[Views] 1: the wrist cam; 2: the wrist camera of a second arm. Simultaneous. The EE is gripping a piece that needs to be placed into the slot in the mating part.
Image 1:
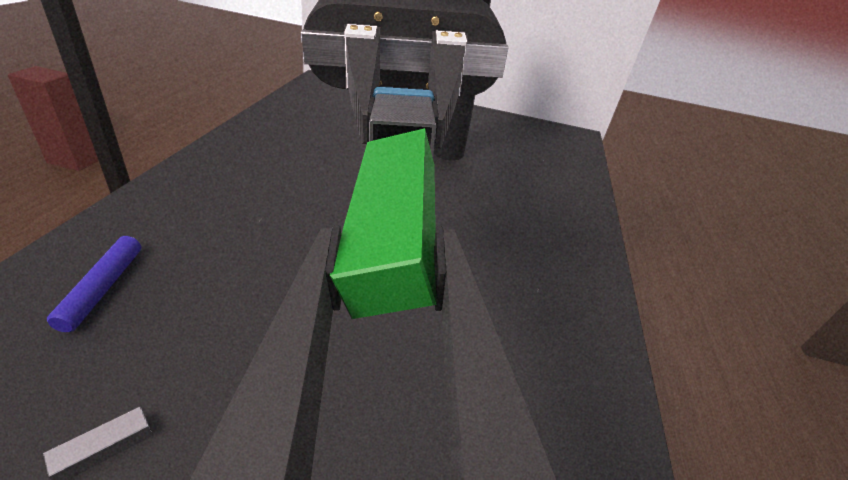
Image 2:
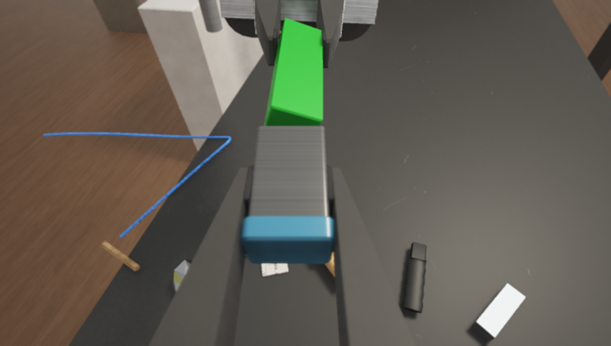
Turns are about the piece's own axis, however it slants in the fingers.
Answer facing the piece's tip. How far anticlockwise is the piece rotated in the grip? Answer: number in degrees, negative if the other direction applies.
-16

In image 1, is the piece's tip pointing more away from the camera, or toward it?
Away
